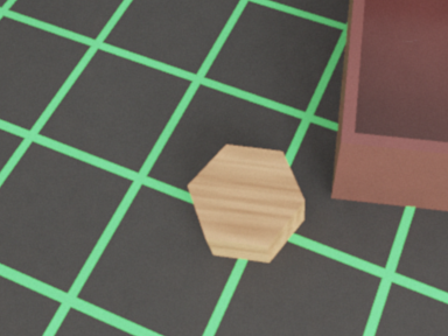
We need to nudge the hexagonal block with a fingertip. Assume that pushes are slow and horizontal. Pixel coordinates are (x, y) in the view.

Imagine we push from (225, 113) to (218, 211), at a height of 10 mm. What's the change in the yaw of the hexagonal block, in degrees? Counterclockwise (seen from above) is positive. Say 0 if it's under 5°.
35
